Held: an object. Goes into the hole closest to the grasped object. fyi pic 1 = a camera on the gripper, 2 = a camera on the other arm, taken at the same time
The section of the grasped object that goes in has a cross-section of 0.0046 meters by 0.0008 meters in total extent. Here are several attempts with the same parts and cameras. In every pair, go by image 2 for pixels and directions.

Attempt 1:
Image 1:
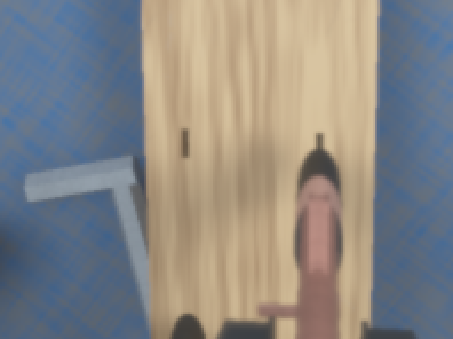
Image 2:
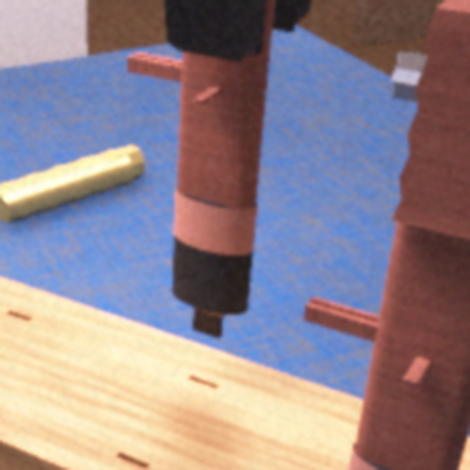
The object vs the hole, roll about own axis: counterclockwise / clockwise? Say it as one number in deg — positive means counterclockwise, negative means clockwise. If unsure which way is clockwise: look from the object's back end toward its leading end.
0.0
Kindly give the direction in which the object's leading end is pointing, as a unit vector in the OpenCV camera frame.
[0.03, 0.81, 0.58]

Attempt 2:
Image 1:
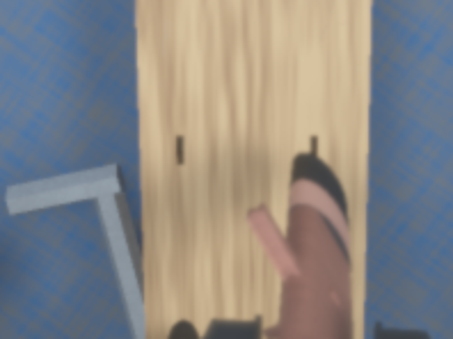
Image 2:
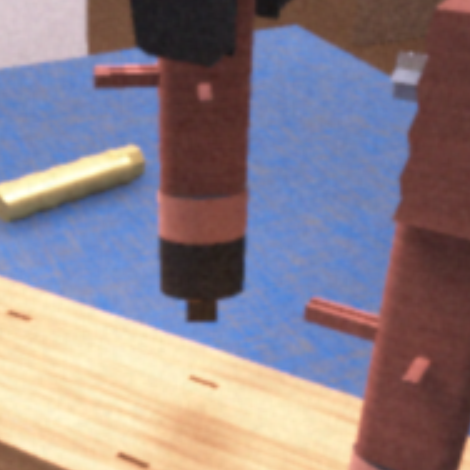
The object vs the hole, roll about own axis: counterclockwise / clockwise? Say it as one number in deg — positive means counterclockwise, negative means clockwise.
29.6
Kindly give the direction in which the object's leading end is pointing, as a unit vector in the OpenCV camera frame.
[0.07, 0.76, 0.64]

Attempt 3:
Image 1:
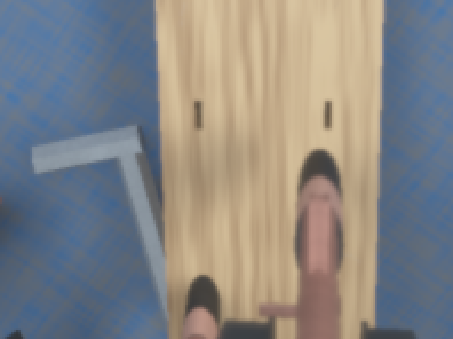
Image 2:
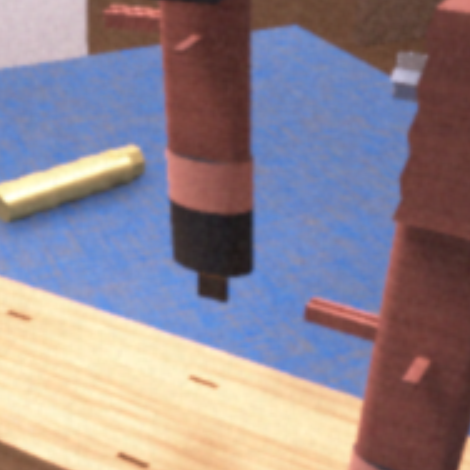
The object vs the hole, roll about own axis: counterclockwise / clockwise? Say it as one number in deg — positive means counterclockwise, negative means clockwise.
-0.3
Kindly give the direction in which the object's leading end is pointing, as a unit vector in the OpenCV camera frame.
[0.11, 0.79, 0.60]

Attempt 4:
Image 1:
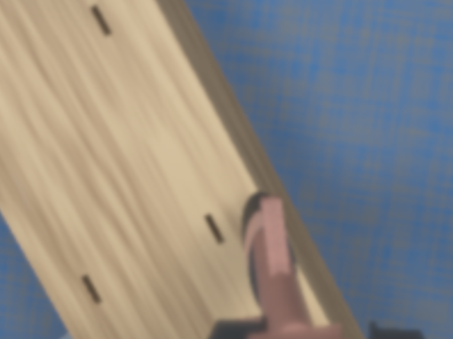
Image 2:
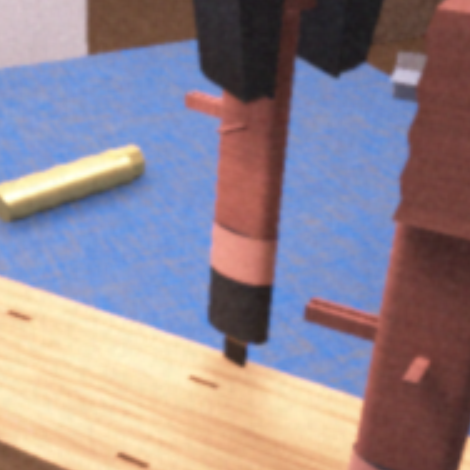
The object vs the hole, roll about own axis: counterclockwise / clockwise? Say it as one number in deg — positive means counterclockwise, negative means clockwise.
-21.0
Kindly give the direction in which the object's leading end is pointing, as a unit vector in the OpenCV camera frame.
[0.01, 0.87, 0.49]
